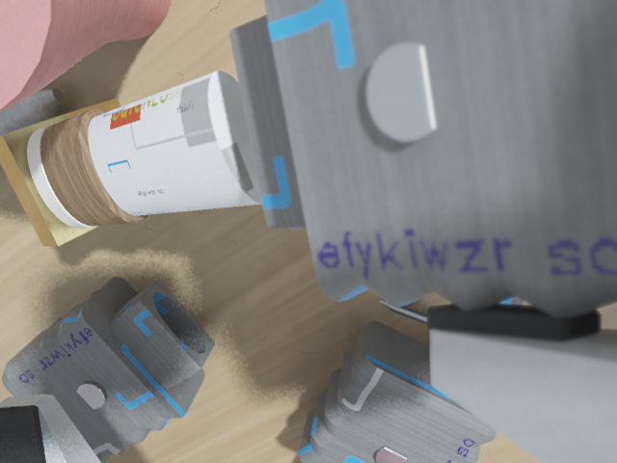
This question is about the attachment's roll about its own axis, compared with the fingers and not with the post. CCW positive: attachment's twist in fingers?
+15.2°
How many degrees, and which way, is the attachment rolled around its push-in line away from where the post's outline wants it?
12.2° clockwise.
